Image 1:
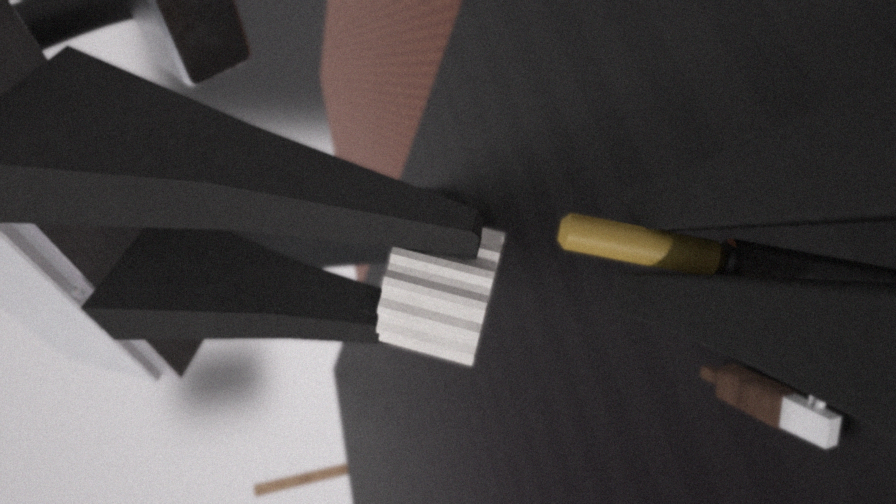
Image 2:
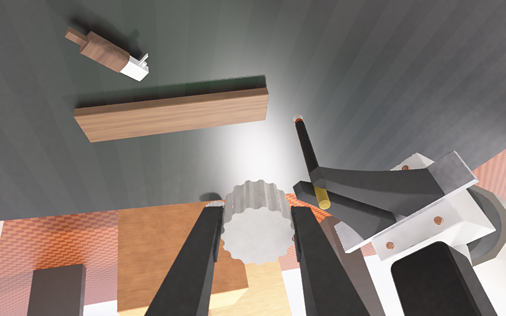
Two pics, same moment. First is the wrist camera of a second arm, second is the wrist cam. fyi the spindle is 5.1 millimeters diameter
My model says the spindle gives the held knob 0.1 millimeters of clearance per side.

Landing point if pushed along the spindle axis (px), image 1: (532, 308)
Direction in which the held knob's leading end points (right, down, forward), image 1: [0.96, 0.24, -0.11]

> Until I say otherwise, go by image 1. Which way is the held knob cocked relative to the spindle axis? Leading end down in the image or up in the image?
Down

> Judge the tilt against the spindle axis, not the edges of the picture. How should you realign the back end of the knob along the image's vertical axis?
Tilt it down
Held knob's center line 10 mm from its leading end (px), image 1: (440, 286)
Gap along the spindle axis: 9 mm

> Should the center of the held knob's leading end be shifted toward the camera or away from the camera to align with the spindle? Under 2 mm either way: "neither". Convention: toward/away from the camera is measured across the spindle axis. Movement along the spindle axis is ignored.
Toward

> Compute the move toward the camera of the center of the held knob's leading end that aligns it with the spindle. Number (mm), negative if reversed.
28
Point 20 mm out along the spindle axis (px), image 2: (334, 237)

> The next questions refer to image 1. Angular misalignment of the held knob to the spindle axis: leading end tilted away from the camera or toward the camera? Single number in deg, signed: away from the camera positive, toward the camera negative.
1
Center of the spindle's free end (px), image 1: (559, 229)
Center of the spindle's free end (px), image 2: (325, 206)
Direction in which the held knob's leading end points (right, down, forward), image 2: [-0.04, -0.45, 0.89]
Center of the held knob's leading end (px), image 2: (256, 207)
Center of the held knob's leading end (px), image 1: (489, 298)
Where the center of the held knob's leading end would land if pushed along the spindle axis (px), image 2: (256, 195)
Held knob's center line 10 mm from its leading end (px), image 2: (257, 222)

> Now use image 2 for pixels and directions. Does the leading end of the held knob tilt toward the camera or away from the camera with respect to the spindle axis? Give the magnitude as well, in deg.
1 deg away

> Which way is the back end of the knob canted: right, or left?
It's canted right.

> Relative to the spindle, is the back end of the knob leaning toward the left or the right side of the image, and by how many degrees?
Toward the right side, 2 degrees
